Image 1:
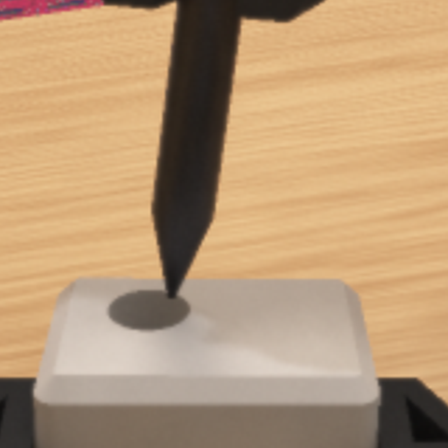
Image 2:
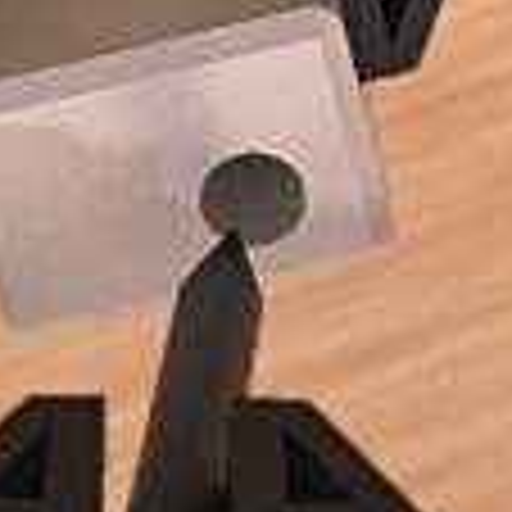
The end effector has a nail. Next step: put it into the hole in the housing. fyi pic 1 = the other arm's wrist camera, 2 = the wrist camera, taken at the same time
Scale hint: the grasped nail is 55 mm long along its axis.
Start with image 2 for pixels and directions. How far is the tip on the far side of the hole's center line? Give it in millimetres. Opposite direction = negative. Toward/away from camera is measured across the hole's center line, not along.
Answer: 2.6
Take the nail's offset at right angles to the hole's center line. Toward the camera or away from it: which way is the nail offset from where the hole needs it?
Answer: Away
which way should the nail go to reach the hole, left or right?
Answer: right
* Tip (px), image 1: [171, 296]
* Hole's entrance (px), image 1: [149, 309]
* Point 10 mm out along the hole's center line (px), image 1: [149, 210]
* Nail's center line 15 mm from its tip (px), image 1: [190, 151]
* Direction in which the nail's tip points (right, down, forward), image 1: [-0.15, 0.94, 0.31]
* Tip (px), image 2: [233, 234]
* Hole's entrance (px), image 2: [253, 199]
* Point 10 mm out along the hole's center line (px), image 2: [256, 277]
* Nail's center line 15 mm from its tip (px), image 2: [209, 354]
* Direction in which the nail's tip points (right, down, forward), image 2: [0.08, -0.33, 0.94]
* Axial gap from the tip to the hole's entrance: 0.2 mm
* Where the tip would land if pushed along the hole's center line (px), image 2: [233, 233]
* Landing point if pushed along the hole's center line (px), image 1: [171, 297]
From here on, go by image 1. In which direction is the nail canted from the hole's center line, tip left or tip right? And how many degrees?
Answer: 6° left
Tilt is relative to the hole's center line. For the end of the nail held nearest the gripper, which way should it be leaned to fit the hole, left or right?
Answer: left
